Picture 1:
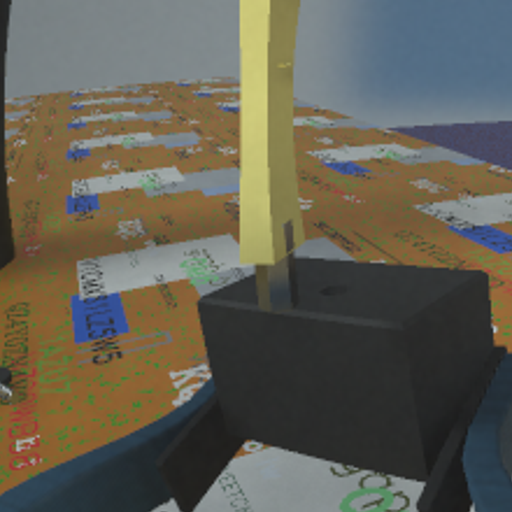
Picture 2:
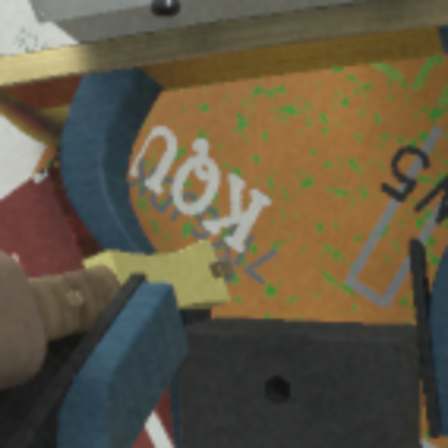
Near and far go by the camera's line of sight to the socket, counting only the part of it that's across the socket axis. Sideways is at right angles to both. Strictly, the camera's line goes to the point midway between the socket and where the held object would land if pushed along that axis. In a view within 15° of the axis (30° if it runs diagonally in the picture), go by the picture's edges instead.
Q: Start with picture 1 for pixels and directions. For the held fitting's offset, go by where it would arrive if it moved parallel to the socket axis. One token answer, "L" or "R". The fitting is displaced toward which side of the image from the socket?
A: L

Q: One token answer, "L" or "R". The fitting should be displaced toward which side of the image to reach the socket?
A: R

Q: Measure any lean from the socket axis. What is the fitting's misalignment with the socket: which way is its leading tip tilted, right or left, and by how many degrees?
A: Left, 3 degrees

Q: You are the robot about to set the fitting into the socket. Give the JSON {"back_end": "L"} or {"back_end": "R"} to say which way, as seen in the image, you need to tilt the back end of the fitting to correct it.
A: {"back_end": "L"}

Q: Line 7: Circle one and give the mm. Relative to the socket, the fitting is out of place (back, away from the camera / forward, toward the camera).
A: Forward, toward the camera, 17.2 mm

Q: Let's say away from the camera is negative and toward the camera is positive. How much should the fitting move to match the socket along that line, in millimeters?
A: -17.2 mm
